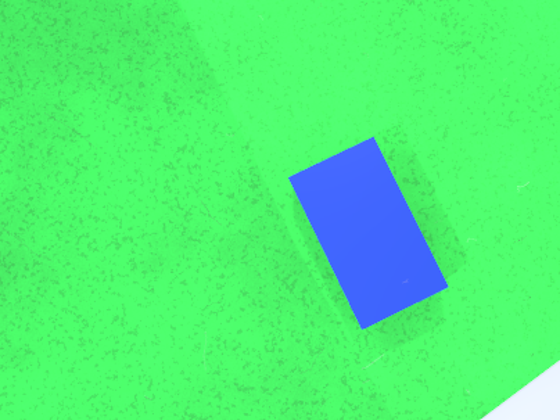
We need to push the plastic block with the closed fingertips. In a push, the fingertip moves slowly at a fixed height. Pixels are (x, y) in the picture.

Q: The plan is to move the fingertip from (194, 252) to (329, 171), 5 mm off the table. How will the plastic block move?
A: It slides, and turns clockwise by about 35° (seen from above).

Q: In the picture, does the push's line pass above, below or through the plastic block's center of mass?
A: Above it

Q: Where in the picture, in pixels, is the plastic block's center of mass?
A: (366, 233)

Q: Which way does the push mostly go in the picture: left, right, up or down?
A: right
